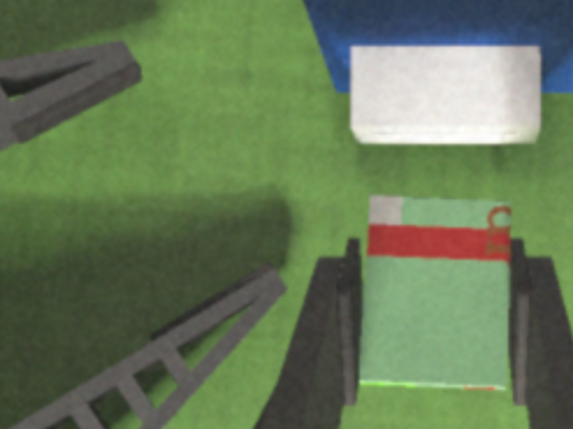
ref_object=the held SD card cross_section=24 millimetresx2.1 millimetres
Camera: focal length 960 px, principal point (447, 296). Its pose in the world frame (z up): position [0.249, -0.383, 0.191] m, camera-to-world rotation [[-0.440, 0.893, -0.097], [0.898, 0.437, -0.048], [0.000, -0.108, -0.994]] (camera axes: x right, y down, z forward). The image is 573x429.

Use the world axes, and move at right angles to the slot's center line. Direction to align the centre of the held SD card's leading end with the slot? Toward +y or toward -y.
+y
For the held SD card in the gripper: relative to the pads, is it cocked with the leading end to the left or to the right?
right
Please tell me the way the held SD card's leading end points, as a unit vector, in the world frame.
[-0.91, -0.40, -0.12]
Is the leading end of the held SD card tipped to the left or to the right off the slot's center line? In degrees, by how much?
right, 2.5°
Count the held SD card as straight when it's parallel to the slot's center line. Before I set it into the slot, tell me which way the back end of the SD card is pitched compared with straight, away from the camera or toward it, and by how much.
Toward the camera by 7.1°
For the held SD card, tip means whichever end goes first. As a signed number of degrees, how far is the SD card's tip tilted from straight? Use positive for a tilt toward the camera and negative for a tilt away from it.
-7.1°
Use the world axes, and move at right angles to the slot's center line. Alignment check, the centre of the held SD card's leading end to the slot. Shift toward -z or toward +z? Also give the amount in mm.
-z, 0.2 mm
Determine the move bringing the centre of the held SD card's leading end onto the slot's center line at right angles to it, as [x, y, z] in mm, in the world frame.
[-0.4, 0.7, -0.2]
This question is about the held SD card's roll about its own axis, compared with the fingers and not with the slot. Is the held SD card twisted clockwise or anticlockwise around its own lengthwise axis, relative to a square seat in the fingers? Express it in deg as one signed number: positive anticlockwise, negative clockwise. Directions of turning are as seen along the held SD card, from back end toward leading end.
-0.2
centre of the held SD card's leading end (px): (441, 199)
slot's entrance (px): (445, 134)
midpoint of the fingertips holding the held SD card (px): (435, 291)
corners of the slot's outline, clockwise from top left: (374, 132), (517, 132), (516, 136), (375, 136)
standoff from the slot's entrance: 11.5 mm
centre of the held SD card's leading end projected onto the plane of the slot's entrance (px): (441, 134)
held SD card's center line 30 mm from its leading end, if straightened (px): (440, 375)
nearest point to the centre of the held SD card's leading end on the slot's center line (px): (445, 200)
